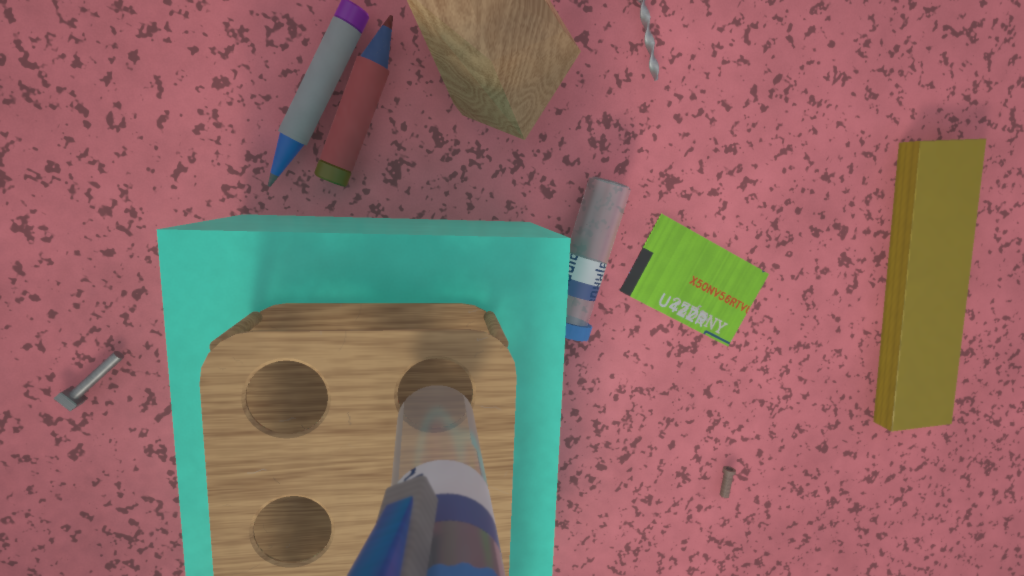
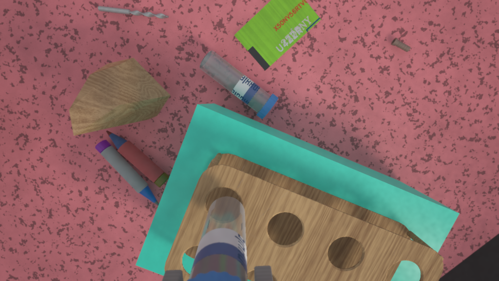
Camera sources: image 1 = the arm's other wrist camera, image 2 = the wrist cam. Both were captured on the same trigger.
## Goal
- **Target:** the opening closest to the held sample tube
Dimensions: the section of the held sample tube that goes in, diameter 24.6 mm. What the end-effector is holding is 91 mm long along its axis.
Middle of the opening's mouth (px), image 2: (223, 204)
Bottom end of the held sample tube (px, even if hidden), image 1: (435, 419)
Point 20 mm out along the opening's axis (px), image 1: (436, 419)

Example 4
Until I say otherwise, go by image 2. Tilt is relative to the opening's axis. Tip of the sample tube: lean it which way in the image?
Right

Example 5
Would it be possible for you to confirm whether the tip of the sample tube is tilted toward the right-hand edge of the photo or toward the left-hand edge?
It is tilted toward the left-hand edge.
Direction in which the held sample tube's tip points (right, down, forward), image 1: [-0.17, -0.23, 0.96]
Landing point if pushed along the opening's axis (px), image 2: (228, 206)

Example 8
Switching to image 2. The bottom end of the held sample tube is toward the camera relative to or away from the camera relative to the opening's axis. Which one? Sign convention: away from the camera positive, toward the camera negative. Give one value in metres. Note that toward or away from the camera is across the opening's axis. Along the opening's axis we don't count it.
0.0005
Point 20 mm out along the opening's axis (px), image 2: (219, 217)
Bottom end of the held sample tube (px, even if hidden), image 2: (226, 213)
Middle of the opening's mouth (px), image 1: (435, 394)
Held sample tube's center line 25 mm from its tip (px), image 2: (224, 231)
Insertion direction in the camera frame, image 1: [-0.16, -0.18, 0.97]
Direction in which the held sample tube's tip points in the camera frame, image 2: [-0.04, -0.14, 0.99]

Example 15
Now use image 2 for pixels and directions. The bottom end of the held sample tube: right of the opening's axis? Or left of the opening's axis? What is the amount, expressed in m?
0.0039 m right

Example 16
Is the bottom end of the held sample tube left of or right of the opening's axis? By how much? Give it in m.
0.0039 m right
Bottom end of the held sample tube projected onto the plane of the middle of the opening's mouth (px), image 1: (435, 405)
